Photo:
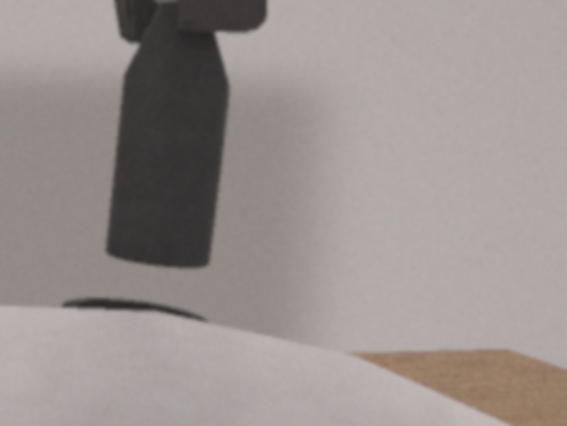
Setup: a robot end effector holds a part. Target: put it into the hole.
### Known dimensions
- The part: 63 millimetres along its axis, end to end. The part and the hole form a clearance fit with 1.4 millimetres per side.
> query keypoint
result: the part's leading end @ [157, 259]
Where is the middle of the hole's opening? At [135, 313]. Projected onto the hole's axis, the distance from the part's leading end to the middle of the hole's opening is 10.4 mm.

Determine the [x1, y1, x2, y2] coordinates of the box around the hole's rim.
[76, 300, 194, 328]

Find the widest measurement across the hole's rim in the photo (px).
119 px

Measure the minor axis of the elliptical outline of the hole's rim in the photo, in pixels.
23 px

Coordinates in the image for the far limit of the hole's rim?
[137, 302]

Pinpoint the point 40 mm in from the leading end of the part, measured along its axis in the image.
[180, 44]

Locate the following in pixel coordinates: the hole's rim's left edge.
[76, 305]

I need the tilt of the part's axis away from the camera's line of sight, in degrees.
82.3°

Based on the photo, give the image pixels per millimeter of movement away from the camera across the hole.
1.0

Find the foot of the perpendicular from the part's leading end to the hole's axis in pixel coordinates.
[142, 258]

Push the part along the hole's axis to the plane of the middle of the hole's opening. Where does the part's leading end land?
[150, 314]

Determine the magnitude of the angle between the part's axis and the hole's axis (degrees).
1.1°
